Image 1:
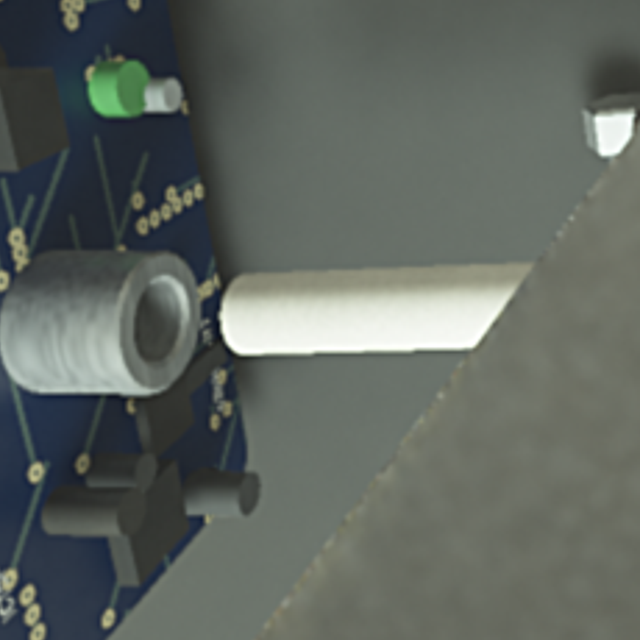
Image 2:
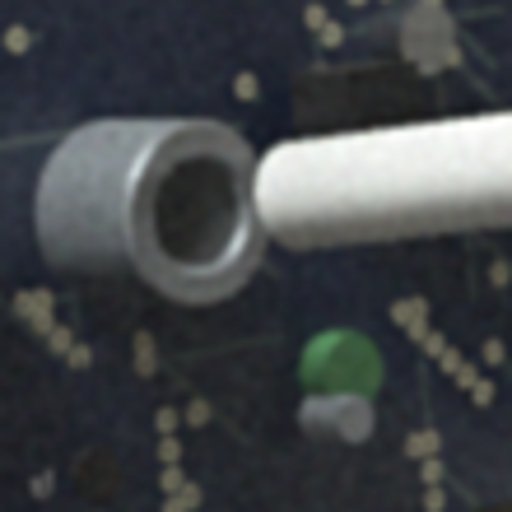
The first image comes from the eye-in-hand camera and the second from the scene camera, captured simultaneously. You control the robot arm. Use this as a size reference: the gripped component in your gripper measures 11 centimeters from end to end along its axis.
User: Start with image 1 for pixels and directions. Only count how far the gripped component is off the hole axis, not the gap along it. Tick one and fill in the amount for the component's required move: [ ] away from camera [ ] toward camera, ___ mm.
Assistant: Away from camera, 1.8 mm
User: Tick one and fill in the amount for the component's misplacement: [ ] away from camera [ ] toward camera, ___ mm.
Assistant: Toward camera, 1.8 mm
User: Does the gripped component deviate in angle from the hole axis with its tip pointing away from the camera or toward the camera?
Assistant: away
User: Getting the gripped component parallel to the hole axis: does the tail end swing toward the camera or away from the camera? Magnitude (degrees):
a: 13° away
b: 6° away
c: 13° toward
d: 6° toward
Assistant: b
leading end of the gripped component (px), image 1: [247, 313]
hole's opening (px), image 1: [162, 321]
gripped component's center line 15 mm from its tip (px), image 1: [377, 308]
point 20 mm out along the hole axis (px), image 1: [341, 323]
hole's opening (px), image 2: [201, 213]
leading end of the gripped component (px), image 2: [295, 196]
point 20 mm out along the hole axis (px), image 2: [355, 215]
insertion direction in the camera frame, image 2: [-0.67, 0.09, 0.73]
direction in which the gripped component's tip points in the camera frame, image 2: [-0.72, 0.17, 0.67]
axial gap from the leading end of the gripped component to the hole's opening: 10.4 mm
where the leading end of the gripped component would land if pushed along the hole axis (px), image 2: [216, 196]
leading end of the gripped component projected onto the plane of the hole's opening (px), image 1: [152, 312]
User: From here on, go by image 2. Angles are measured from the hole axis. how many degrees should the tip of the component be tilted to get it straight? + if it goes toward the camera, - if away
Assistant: -4°
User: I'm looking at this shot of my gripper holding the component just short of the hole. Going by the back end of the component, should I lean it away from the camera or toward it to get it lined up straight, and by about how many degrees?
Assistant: Toward the camera, 4°
